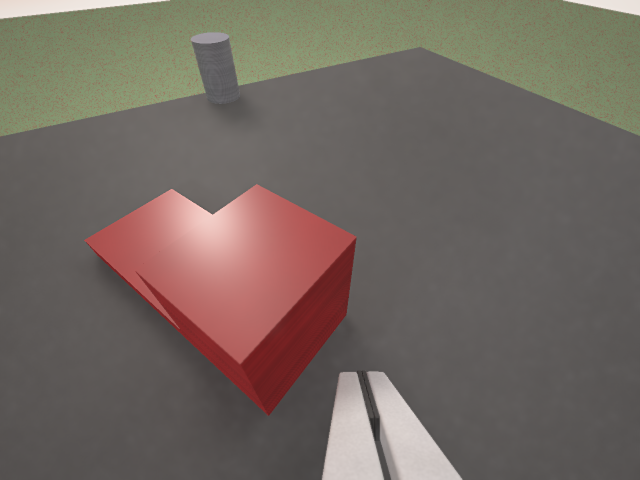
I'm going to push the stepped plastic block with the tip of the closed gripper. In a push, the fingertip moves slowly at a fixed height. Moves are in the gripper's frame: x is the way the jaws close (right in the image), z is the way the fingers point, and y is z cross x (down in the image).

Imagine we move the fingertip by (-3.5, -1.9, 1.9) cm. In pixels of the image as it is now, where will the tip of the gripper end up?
(276, 315)

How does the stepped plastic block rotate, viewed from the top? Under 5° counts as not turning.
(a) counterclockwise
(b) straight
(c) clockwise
b

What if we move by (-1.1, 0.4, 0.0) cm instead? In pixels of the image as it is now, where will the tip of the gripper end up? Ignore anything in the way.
(333, 390)

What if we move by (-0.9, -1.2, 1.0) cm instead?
(336, 339)

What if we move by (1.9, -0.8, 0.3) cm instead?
(407, 356)
